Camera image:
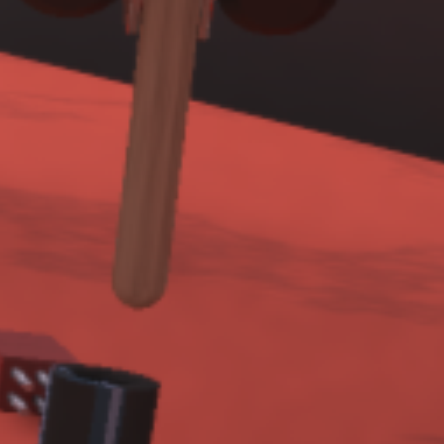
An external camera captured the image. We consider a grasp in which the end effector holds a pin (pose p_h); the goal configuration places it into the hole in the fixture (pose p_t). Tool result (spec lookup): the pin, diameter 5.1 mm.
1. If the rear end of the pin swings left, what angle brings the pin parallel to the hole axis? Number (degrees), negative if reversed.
-2
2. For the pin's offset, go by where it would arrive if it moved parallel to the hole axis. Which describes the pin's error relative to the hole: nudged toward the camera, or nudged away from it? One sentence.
It's nudged toward the camera.
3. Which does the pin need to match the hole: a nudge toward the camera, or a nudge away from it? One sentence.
It needs a nudge away from the camera.
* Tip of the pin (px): [136, 307]
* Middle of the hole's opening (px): [104, 376]
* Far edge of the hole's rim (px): [105, 371]
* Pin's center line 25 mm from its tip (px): [167, 37]
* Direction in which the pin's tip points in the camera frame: [-0.08, 0.96, 0.26]
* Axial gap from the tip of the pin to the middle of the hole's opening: 7 mm
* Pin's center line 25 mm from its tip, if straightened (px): [178, 37]
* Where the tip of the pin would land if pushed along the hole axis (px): [123, 385]
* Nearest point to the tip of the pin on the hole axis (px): [116, 299]
